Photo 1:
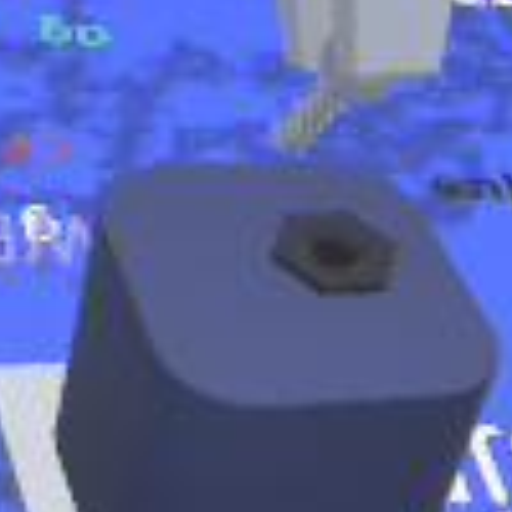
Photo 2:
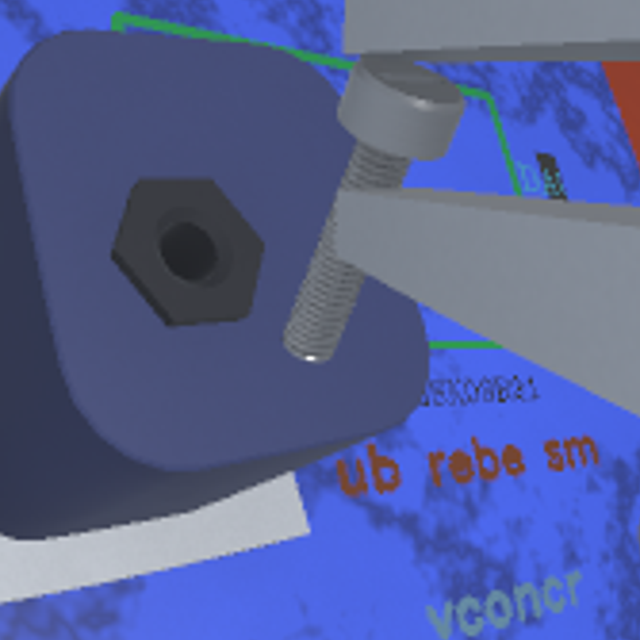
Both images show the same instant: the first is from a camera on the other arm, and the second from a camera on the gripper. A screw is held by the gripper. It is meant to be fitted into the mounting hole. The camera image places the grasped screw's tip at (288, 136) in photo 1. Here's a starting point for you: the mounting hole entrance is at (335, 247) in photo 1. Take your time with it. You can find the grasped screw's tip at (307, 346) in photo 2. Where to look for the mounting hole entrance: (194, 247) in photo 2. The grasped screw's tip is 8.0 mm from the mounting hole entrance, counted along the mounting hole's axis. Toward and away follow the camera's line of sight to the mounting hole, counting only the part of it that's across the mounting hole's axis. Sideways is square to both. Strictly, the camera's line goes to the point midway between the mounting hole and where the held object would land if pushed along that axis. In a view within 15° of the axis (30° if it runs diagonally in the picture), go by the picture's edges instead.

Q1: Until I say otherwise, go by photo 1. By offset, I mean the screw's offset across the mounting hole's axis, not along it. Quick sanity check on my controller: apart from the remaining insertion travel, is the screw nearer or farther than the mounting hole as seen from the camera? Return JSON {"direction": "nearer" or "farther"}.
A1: {"direction": "farther"}
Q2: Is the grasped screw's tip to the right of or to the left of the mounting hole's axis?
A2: Left
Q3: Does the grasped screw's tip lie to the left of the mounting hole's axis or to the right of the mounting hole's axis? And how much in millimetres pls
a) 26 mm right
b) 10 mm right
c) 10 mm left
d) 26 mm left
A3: c
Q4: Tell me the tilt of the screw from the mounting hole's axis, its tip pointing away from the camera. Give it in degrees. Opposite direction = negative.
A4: +28.0
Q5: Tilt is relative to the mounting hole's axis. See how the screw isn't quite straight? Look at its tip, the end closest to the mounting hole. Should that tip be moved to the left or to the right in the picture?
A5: Right
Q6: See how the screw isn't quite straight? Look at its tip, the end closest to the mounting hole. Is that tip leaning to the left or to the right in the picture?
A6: Left
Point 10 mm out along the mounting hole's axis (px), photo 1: (353, 185)
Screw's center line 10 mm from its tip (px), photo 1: (317, 106)
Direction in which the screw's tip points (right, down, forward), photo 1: [-0.21, 0.33, 0.92]
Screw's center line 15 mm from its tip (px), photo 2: (362, 206)
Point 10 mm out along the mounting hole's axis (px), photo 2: (246, 203)
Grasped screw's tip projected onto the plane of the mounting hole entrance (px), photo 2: (261, 373)
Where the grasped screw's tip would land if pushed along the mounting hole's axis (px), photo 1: (275, 185)
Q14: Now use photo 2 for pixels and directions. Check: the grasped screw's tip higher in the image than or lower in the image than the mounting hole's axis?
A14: Lower
